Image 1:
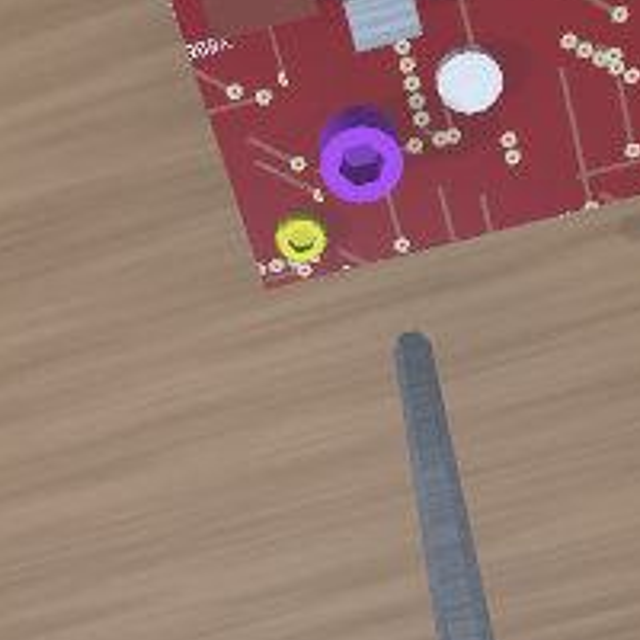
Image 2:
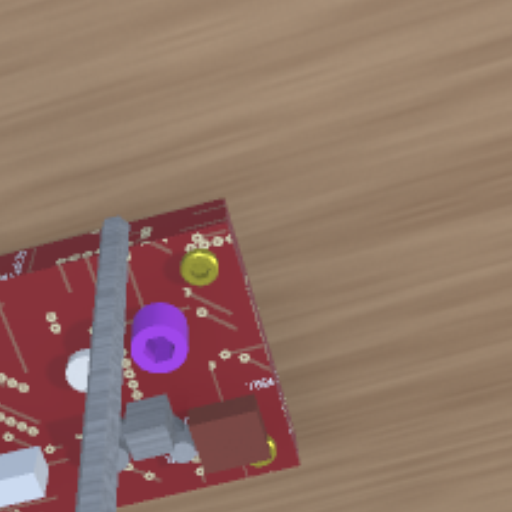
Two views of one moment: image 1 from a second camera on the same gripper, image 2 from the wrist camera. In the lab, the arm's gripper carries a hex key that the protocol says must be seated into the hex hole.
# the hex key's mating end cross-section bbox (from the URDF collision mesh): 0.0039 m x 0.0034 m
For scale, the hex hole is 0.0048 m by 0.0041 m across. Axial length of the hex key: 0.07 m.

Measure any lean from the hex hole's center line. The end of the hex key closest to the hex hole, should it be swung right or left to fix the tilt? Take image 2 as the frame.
It should be swung right.

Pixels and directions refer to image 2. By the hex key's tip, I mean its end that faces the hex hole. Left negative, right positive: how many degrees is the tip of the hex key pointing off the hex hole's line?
-1.6°

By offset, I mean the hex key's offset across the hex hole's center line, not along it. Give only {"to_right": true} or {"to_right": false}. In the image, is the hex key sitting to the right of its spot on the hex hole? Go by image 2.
{"to_right": false}

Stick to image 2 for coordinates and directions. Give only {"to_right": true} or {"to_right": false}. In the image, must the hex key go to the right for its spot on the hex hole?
{"to_right": true}

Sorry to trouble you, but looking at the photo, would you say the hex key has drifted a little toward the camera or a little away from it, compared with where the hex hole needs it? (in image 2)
toward

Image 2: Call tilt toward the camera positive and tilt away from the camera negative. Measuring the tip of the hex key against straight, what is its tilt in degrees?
+5.3°
